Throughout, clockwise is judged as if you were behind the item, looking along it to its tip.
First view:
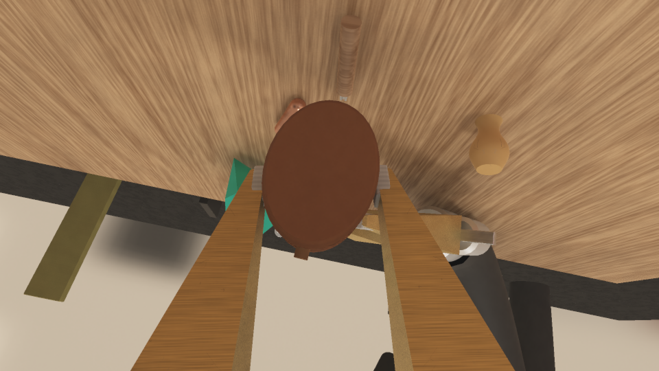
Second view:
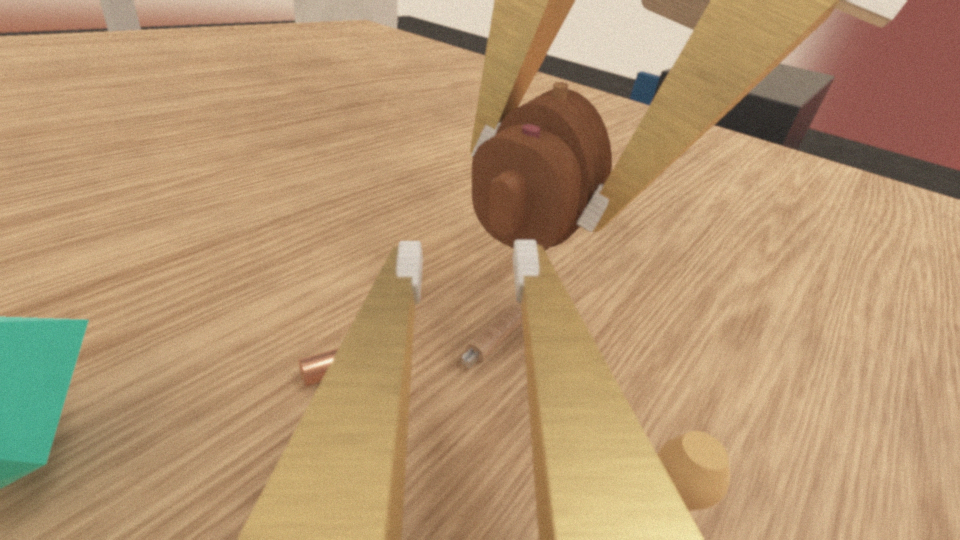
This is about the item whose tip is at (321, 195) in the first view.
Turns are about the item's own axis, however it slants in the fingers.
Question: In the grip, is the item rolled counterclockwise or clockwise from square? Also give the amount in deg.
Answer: clockwise, 14.0°

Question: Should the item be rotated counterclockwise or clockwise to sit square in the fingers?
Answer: counterclockwise
